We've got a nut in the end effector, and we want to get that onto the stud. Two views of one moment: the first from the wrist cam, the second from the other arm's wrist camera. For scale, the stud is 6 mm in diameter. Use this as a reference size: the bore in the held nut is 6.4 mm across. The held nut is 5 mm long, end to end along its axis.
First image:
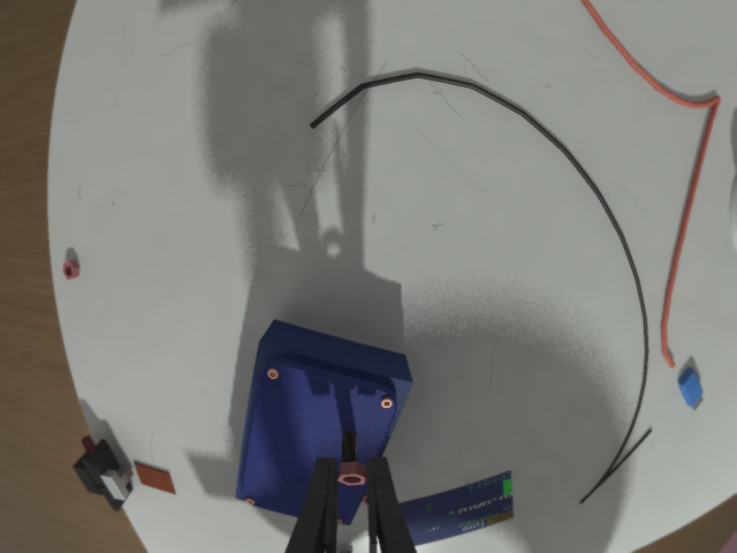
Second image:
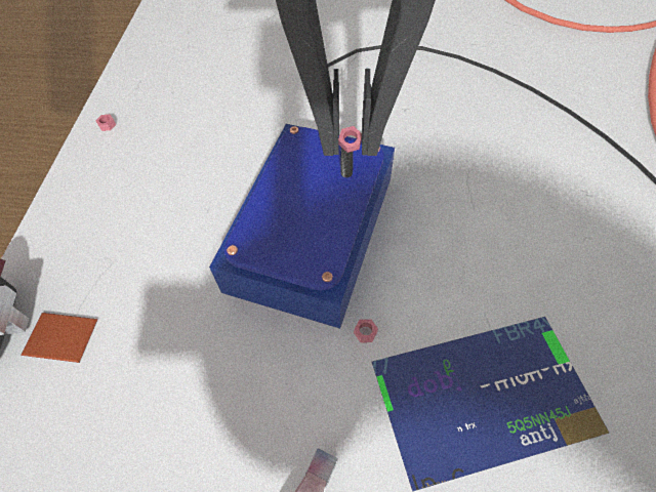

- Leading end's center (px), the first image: [352, 467]
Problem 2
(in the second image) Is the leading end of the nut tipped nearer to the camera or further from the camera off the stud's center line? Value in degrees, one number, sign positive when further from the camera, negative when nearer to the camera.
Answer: +20
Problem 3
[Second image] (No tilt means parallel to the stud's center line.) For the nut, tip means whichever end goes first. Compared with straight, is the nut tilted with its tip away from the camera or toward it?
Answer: It's tilted with its tip away from the camera.
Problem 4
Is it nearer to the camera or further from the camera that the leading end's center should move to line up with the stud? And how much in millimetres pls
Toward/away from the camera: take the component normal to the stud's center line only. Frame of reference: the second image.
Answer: 1.2 mm nearer
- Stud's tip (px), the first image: [348, 465]
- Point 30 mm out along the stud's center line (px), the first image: [347, 529]
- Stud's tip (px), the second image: [347, 147]
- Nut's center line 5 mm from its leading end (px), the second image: [350, 137]
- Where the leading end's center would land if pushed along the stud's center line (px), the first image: [352, 463]
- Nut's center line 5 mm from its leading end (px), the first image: [352, 479]
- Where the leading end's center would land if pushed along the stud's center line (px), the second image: [350, 145]
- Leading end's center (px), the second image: [350, 141]
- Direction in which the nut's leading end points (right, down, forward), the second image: [0.06, 0.22, 0.97]
